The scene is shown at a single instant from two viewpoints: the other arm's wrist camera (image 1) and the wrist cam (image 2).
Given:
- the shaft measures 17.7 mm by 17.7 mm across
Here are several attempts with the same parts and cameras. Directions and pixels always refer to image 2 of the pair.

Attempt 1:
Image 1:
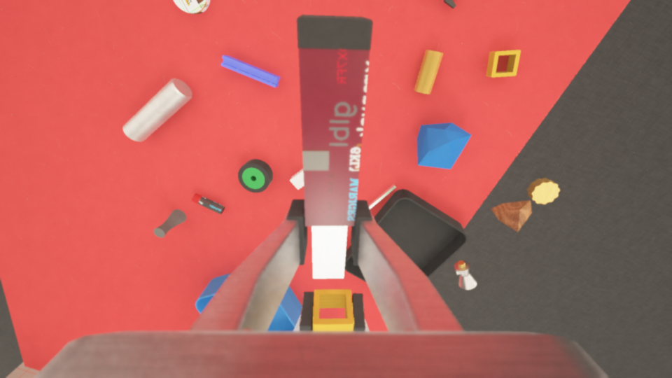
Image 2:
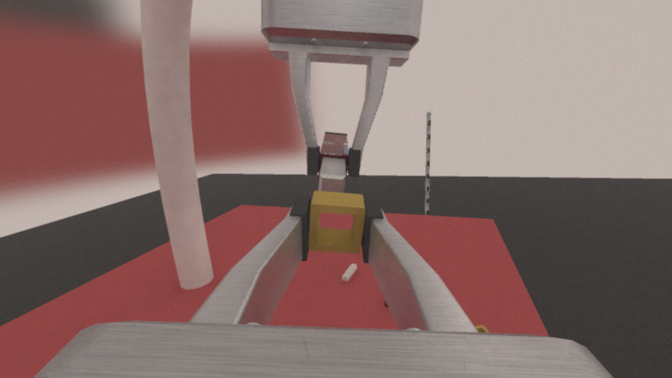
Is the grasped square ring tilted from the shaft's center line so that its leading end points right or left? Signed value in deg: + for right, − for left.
0.0

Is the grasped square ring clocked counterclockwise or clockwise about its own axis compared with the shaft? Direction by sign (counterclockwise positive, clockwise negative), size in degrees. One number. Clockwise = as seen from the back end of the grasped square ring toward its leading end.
0.7

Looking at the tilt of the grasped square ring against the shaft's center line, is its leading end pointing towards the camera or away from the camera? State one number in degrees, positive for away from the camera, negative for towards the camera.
0.0

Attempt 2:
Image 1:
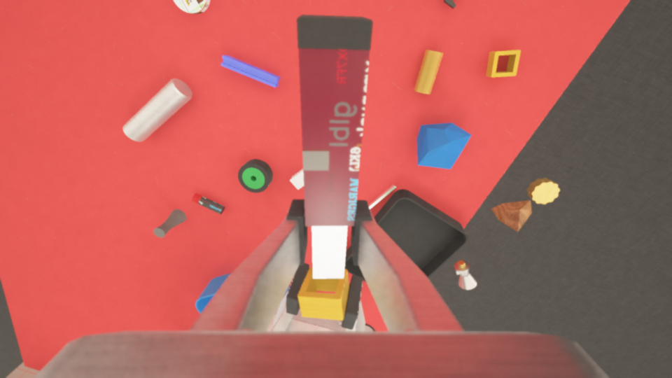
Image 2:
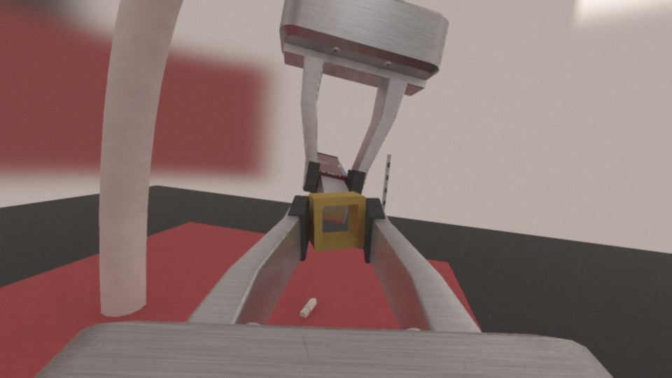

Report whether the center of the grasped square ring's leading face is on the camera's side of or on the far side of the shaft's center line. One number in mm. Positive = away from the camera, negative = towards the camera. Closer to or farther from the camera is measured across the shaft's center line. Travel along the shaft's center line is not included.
-1.1

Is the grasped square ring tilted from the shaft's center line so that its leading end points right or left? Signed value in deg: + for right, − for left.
-11.1

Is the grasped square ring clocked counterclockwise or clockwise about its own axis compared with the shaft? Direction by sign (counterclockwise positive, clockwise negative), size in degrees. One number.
13.7

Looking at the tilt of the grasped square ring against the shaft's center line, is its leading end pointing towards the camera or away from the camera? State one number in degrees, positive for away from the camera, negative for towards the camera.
6.6
